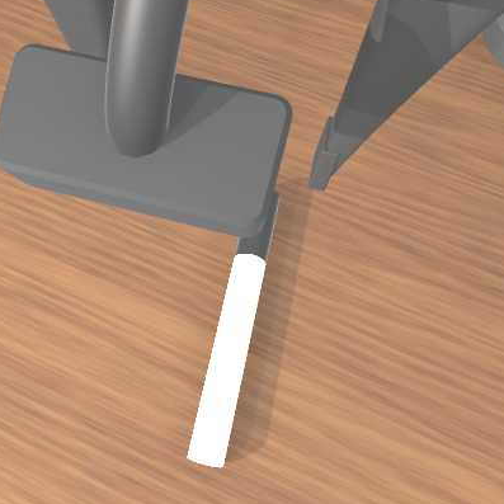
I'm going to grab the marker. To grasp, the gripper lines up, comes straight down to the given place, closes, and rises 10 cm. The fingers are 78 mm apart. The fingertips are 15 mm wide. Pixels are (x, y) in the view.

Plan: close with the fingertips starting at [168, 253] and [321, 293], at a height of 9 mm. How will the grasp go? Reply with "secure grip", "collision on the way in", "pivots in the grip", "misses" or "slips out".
secure grip
